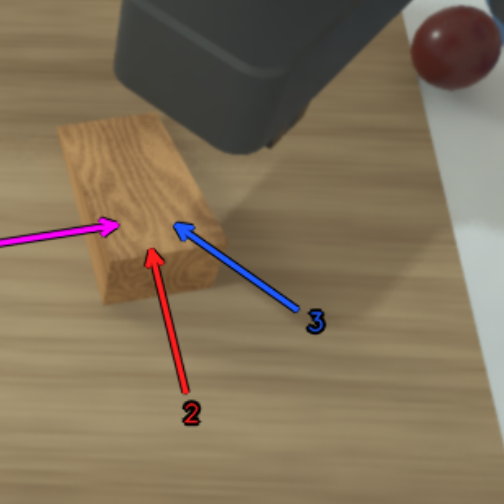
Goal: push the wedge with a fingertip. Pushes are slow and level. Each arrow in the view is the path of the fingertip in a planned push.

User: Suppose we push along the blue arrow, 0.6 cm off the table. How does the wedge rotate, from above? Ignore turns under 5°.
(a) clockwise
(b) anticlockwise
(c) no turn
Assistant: c
